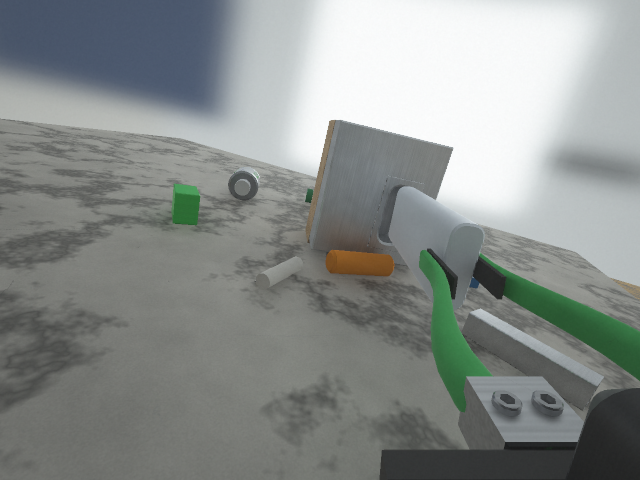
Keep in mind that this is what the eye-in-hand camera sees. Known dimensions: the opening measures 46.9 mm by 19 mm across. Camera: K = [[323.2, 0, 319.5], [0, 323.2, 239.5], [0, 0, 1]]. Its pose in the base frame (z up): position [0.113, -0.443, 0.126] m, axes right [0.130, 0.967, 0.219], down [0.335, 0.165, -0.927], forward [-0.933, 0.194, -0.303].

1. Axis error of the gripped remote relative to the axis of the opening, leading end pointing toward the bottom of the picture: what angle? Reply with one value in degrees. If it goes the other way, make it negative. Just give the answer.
+1
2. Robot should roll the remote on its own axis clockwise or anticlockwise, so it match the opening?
clockwise
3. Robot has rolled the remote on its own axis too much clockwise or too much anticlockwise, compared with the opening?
anticlockwise
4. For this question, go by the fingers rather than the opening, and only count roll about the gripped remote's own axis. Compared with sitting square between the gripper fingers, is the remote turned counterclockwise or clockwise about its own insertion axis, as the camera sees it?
Clockwise
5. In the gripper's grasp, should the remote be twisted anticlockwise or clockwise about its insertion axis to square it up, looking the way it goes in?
Anticlockwise
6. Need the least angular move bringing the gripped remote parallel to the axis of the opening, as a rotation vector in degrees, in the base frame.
[0, 0, 5]
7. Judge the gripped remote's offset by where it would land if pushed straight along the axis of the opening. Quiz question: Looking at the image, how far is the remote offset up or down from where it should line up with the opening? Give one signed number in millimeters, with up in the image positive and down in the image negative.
+4.4 mm
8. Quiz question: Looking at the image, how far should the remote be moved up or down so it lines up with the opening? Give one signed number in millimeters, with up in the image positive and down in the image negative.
-4.4 mm
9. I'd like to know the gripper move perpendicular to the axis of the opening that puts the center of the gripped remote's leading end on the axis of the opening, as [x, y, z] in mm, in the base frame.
[0.0, -0.1, -4.5]
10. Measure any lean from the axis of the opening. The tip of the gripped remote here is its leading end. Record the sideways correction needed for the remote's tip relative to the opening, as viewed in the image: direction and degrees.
Left, 5°
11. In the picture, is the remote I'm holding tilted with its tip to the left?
No
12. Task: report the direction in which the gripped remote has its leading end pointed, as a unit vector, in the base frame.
[-0.99, 0.13, 0.00]
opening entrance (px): [395, 216]
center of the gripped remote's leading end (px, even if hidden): [402, 214]
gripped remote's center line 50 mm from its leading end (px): [422, 234]
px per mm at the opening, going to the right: 1.2
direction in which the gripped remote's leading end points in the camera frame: [0.00, -0.31, 0.95]
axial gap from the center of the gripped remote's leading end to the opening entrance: 11.7 mm
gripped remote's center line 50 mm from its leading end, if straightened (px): [429, 235]
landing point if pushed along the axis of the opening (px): [397, 210]
